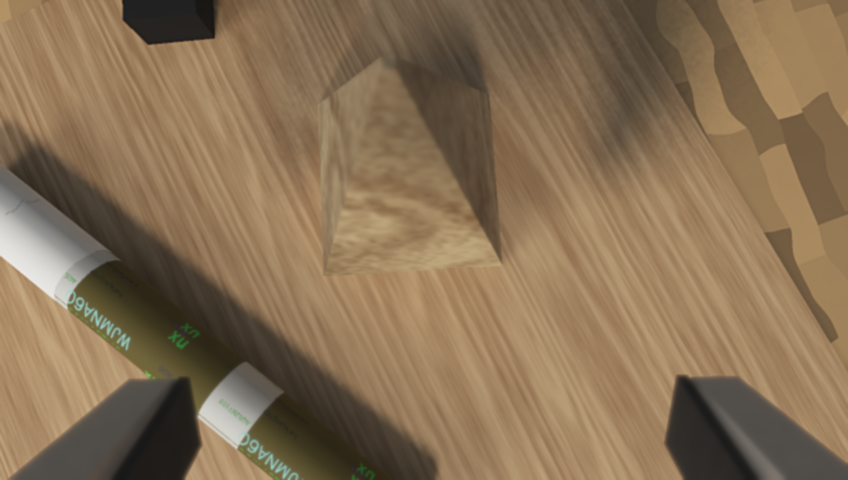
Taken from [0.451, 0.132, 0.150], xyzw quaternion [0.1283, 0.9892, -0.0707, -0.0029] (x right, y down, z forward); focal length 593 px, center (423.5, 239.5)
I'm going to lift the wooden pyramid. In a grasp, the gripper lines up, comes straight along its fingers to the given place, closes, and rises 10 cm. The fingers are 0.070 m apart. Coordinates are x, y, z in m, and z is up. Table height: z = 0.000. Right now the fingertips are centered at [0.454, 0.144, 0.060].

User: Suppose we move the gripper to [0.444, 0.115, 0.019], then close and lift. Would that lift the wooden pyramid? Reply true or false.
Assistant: false

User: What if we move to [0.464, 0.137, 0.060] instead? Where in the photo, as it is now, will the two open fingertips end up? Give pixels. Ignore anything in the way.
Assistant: [123, 381] and [591, 379]
